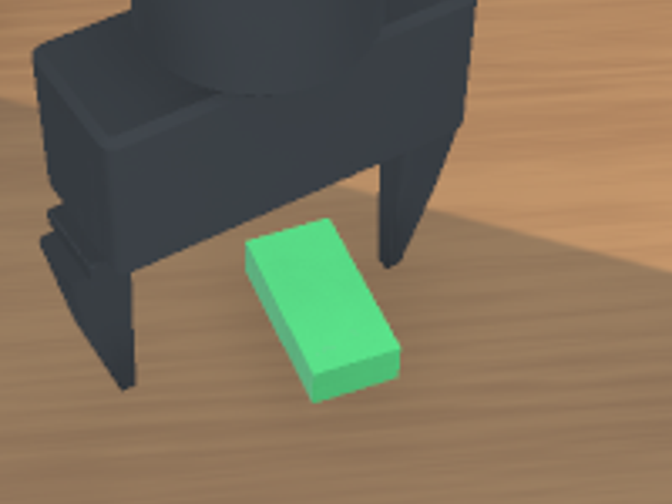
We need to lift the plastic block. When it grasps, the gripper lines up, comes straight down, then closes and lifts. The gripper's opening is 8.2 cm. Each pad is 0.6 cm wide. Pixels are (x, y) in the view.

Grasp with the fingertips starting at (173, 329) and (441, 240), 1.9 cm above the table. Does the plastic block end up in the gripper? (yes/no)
no
